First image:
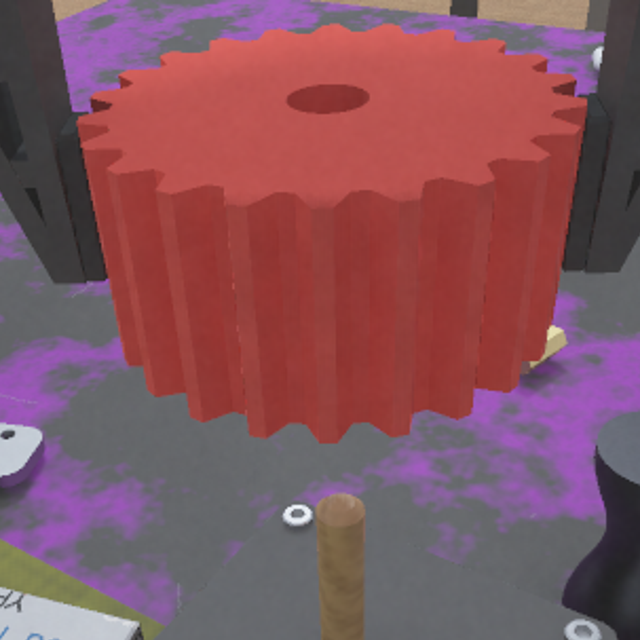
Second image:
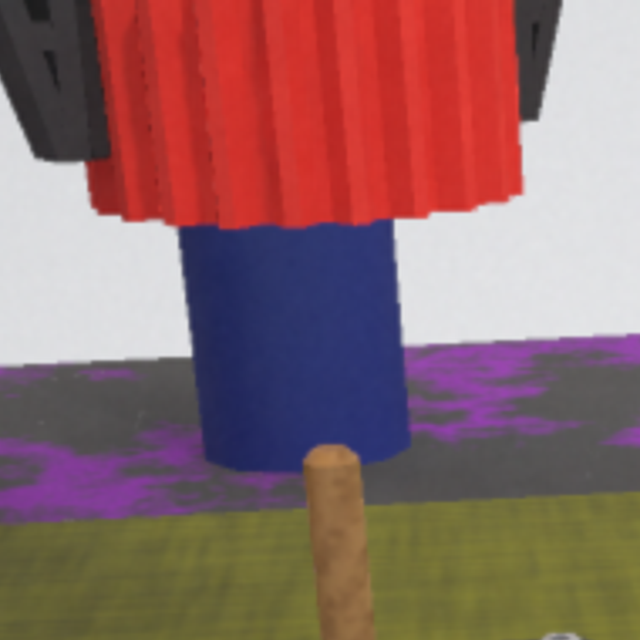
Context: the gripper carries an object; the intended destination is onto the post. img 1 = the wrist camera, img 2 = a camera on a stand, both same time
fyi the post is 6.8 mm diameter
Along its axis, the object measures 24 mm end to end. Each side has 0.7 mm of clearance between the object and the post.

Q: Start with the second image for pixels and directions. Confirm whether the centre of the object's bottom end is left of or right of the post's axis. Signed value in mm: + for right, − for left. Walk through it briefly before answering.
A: Bottom at (311, 196), post at (329, 448)
Gap along the axis ≈ 29.6 mm
Pushed straight on, it lands at (335, 448)
Its miss has a component of 5.6 px right
Scale that way ≈ 8.36 px/mm
Offset = 5.6 / 8.36 = 0.7 mm
Answer: +0.7
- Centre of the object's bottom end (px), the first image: (332, 310)
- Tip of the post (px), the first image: (340, 502)
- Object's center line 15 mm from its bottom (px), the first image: (329, 184)
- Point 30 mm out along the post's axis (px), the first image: (336, 309)
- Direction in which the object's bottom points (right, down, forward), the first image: [0.05, 0.74, 0.67]
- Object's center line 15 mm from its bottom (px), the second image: (298, 59)
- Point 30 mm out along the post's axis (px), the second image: (305, 193)
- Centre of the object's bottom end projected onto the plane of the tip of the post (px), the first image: (336, 499)
